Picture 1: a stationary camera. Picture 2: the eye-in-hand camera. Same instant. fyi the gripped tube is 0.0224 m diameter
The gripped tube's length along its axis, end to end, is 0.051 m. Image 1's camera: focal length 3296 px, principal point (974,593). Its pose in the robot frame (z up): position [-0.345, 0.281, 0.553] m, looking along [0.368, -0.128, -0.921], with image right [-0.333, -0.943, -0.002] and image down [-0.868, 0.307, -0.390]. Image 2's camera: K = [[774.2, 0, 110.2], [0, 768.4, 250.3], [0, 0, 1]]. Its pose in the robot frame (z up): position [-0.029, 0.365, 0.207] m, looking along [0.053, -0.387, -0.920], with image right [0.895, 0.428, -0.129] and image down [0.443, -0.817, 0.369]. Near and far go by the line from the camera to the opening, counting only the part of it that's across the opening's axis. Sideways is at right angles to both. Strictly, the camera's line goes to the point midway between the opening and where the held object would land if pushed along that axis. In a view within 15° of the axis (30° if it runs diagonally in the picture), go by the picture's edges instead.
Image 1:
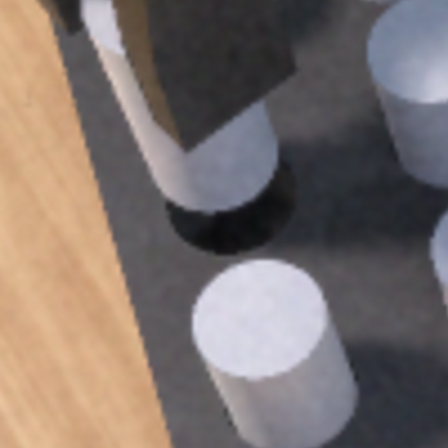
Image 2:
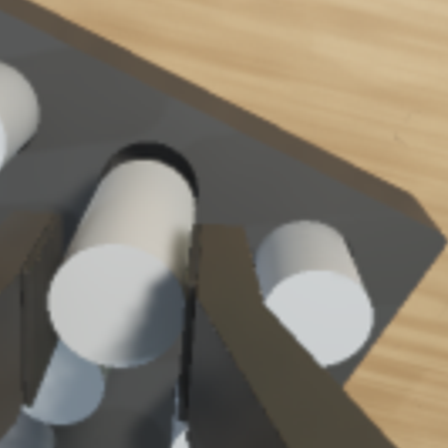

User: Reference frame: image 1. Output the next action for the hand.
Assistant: It's lined up and straight, so slide it straight in.
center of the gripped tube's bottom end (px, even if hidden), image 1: (215,159)
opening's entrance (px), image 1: (232,197)
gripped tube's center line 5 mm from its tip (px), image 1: (209,145)
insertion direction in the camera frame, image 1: [0.00, 0.39, 0.92]
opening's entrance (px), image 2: (148,190)
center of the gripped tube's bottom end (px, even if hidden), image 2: (144,207)
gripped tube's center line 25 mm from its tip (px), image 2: (132,249)
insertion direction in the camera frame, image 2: [0.13, -0.37, 0.92]
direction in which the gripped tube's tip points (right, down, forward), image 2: [0.13, -0.37, 0.92]
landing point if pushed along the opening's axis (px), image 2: (149,190)
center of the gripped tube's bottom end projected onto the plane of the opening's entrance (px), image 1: (231,196)
